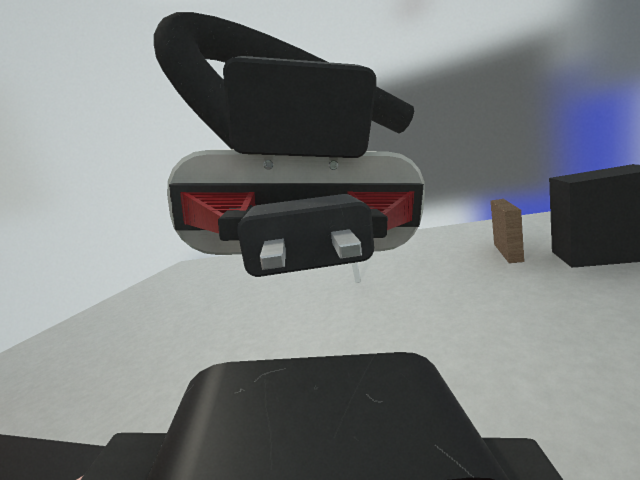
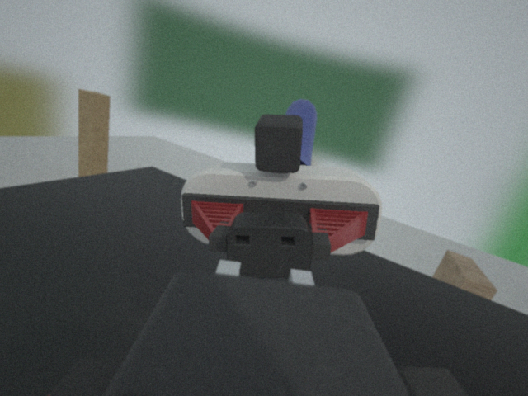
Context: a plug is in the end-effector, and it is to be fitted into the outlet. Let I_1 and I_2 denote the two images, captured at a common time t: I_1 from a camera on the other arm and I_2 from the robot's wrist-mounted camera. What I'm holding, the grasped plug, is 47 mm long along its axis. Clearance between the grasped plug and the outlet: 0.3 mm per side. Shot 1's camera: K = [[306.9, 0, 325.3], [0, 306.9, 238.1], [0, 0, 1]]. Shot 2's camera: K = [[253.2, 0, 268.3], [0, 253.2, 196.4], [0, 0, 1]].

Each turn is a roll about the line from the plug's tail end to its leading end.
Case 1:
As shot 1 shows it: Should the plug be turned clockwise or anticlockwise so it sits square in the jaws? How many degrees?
7.0° clockwise

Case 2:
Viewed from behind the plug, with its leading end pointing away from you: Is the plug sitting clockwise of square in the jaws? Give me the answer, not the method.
Yes

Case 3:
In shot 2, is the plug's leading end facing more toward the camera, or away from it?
Away

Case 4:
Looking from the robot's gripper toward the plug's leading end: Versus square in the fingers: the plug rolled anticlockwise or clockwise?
Clockwise
